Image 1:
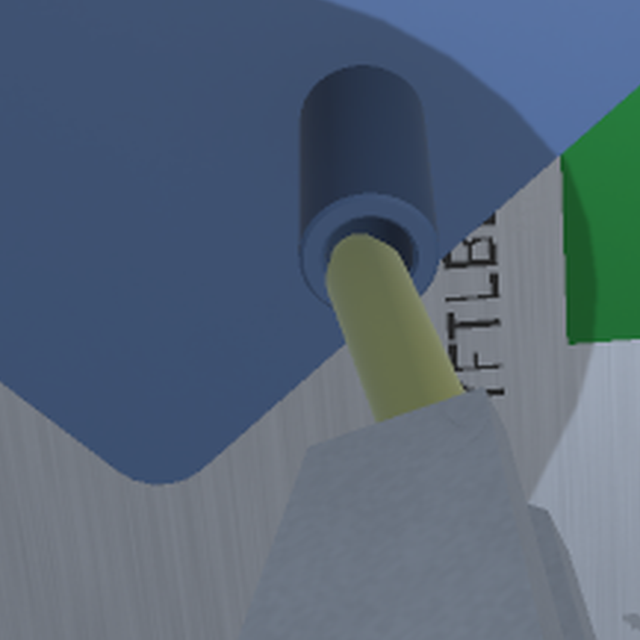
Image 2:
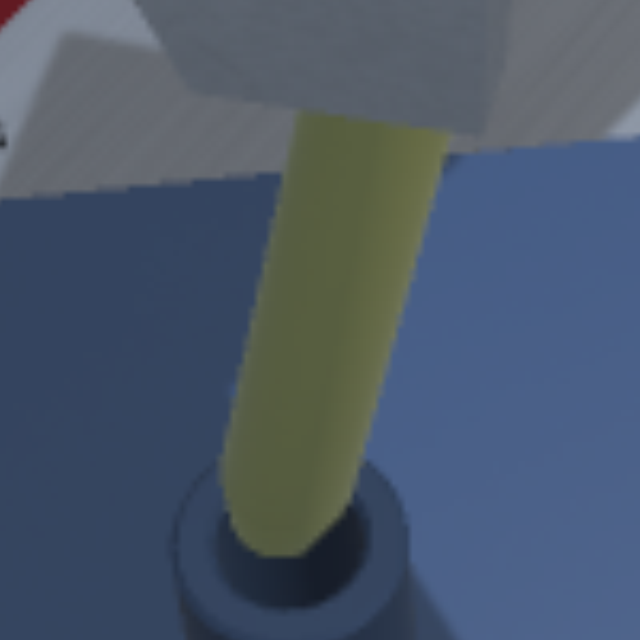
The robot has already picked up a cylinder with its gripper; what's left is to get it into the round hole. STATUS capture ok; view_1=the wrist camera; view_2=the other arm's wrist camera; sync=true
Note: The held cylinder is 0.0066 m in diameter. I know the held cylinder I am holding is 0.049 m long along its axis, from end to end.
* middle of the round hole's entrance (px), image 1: [369, 258]
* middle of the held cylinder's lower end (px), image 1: [358, 259]
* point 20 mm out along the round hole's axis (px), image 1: [376, 396]
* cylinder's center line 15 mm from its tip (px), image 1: [389, 334]
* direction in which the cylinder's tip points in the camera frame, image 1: [-0.20, -0.24, 0.95]
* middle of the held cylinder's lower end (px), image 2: [276, 516]
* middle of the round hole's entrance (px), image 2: [288, 537]
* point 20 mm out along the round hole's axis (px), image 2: [259, 309]
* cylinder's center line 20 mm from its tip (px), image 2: [334, 280]
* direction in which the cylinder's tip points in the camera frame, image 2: [-0.14, 0.69, 0.71]
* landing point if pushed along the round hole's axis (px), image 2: [277, 523]
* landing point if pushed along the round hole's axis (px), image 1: [358, 256]
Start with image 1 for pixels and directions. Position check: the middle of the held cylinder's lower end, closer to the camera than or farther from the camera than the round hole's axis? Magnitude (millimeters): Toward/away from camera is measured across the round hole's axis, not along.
0.3 mm closer
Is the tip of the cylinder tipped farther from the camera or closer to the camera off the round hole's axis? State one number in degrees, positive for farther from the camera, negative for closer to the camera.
8
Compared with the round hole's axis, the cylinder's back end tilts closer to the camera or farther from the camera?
closer
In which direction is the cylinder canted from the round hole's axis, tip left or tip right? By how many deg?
8 degrees left
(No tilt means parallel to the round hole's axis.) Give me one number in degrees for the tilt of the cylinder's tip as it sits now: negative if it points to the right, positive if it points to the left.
+8°
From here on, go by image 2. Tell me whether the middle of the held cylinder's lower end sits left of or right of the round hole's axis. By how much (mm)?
0.5 mm left
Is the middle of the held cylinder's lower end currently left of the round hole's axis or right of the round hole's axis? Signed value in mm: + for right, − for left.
-0.5
